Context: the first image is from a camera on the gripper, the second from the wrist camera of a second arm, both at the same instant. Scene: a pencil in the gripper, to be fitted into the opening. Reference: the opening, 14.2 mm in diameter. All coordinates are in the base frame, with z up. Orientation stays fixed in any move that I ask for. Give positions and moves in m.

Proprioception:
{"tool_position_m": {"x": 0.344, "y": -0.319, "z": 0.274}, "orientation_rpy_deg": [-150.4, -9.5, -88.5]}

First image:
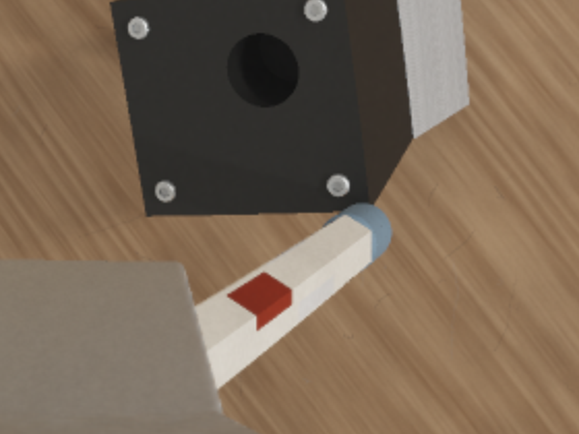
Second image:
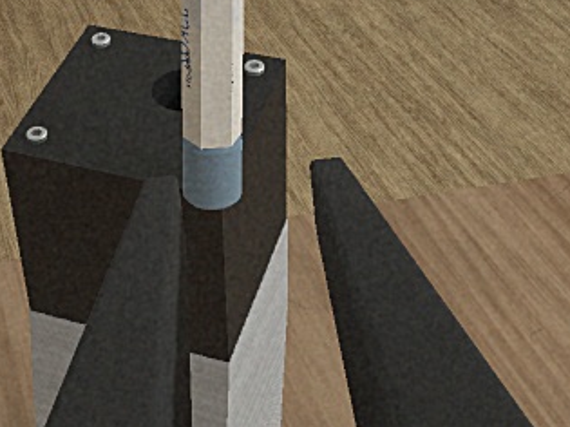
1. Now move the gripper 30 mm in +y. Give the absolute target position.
{"x": 0.344, "y": -0.289, "z": 0.274}
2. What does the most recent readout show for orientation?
[-150.4, -9.5, -88.5]
